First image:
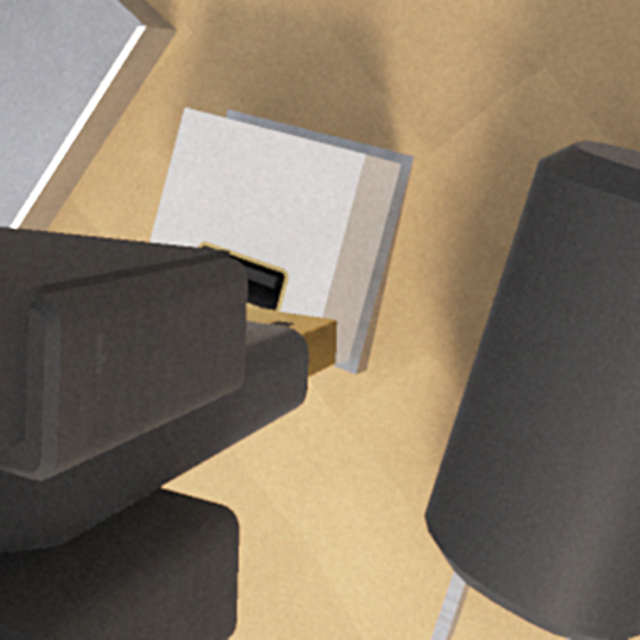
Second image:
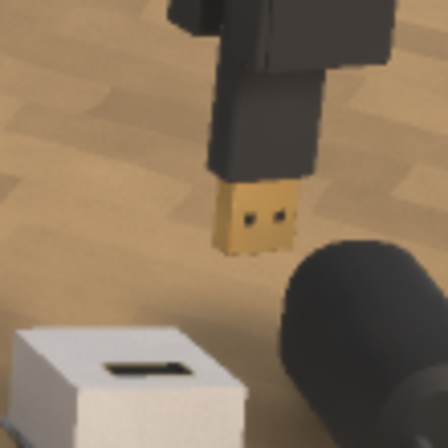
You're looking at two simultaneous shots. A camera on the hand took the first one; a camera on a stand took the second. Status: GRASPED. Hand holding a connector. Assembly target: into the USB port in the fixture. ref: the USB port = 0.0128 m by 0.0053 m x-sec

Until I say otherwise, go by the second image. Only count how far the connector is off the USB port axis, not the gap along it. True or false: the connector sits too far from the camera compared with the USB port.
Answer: True

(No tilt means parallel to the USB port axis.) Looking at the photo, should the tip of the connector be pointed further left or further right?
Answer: It should be pointed further right.

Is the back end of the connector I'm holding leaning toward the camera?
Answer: Yes.

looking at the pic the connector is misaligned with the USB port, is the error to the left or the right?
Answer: to the right

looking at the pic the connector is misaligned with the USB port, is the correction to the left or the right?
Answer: to the left

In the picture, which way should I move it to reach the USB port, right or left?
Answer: left

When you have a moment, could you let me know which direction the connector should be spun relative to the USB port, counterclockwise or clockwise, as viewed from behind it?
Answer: Clockwise
